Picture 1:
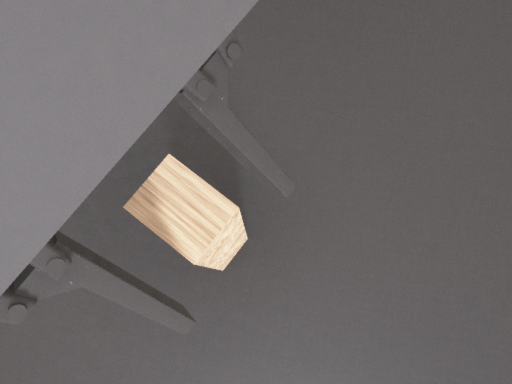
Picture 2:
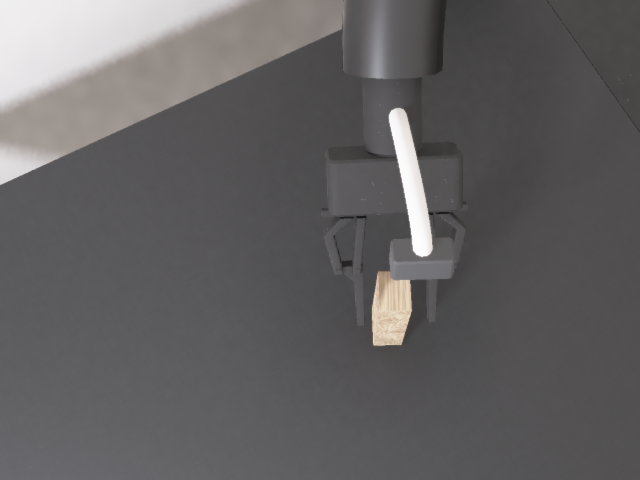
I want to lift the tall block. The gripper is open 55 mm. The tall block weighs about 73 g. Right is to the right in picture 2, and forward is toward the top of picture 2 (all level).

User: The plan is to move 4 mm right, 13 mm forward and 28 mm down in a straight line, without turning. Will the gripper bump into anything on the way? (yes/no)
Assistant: no
